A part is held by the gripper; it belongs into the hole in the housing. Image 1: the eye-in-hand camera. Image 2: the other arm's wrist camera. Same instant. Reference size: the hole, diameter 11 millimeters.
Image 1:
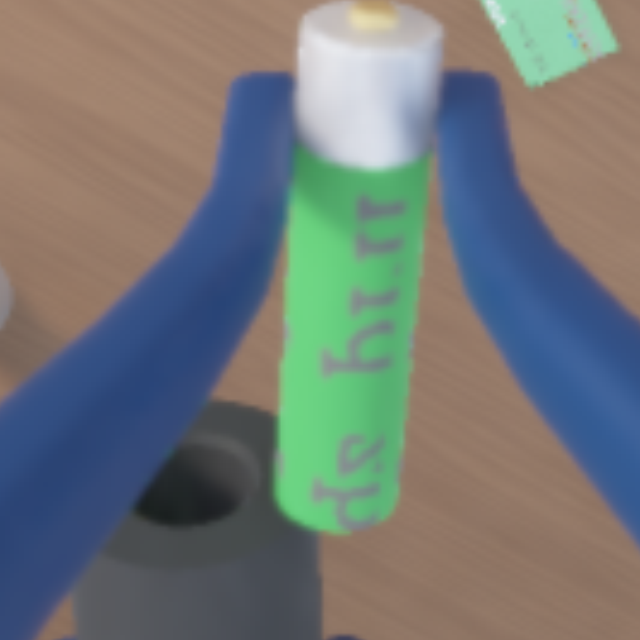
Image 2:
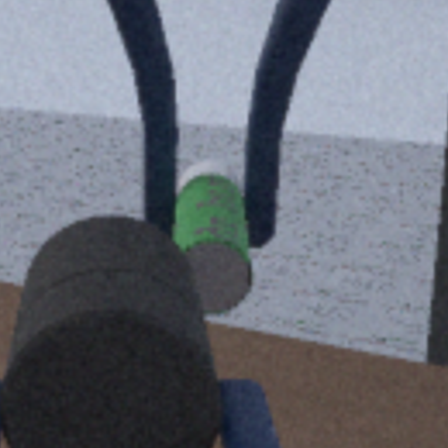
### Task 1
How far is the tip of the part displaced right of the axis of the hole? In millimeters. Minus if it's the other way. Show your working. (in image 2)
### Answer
Tip at (211, 278), hole at (110, 300)
Gap along the axis ≈ 0.5 mm
Pushed straight in, it lands at (212, 279)
Its miss has a component of 103.3 px right
Scale that way ≈ 7.78 px/mm
Offset = 103.3 / 7.78 = 13.3 mm
Answer: 13.3
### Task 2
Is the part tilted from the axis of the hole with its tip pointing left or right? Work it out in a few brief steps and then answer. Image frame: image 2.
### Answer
Tip at (211, 278)
30 mm back along its center line: (209, 214)
If it were straight, that would be at (195, 213)
The difference has a component of 14.5 px right
At about 6.53 px/mm, that's 14.5 / 6.53 = 2.2 mm
Its tail end leans asin(2.2 / 30) = 4° that way, so its tip points left
Answer: left
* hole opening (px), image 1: (189, 477)
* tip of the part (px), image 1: (336, 493)
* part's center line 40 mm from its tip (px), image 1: (369, 73)
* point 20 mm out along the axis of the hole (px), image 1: (174, 286)
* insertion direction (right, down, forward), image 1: [0.01, 0.89, 0.45]
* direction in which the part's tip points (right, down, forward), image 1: [-0.07, 0.89, 0.44]
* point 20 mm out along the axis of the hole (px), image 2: (110, 252)
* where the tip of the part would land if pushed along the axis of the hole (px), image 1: (336, 498)
